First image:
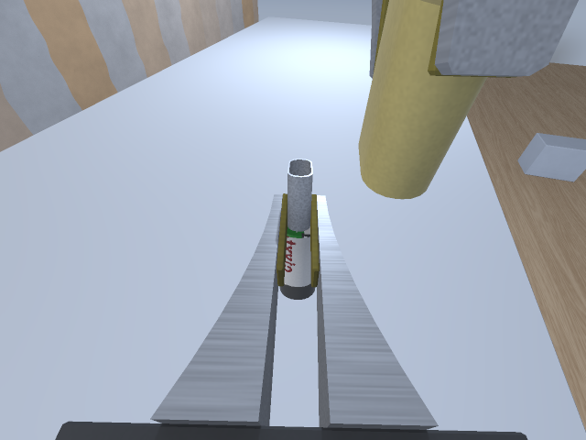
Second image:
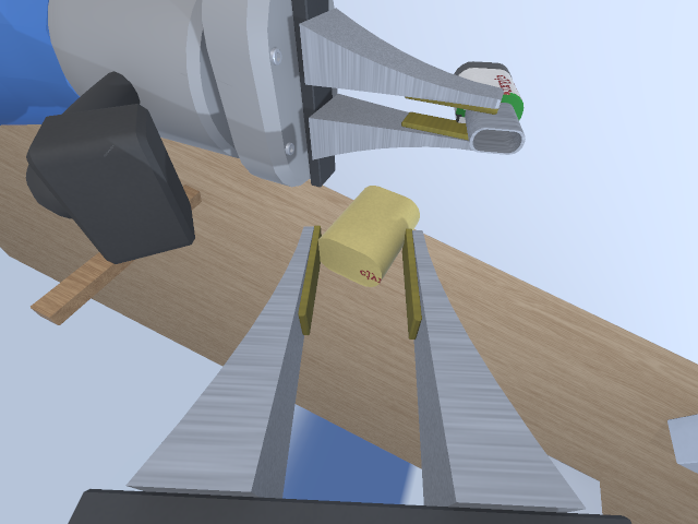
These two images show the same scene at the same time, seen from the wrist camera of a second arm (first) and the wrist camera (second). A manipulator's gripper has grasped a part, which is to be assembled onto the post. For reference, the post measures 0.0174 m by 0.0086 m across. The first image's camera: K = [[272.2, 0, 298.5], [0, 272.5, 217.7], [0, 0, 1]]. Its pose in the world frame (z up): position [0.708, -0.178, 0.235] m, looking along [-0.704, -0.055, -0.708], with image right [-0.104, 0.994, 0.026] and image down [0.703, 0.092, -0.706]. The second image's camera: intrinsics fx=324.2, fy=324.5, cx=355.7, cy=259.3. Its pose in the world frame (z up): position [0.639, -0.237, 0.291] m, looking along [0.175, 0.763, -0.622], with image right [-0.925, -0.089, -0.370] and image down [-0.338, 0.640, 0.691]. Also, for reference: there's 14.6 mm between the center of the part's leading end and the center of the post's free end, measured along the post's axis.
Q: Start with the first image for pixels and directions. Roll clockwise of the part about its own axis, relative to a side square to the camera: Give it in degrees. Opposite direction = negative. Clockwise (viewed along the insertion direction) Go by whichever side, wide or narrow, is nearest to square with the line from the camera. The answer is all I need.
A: -19
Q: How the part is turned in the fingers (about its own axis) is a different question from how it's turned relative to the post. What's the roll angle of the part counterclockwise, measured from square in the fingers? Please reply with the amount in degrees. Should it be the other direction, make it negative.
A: -4
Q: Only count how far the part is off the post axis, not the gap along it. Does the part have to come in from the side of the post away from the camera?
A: No
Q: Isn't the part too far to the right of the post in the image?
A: Yes
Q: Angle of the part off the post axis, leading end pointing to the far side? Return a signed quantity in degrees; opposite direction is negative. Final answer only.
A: 20
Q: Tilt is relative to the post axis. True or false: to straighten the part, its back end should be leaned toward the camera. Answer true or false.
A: false
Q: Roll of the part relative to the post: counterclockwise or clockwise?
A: Clockwise
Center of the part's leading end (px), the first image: [391, 161]
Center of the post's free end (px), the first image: [300, 167]
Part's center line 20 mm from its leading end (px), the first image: [424, 67]
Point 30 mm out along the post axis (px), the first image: [302, 70]
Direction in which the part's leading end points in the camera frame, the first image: [-0.01, 0.62, 0.79]
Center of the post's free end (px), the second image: [496, 141]
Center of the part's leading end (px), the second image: [389, 207]
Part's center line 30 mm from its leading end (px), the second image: [348, 261]
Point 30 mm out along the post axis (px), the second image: [512, 195]
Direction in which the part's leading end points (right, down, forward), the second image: [0.48, -0.64, 0.60]
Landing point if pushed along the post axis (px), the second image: [392, 183]
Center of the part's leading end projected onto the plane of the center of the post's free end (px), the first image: [379, 217]
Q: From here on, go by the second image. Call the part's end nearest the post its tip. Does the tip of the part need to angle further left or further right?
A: Further left
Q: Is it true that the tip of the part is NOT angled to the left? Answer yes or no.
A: yes
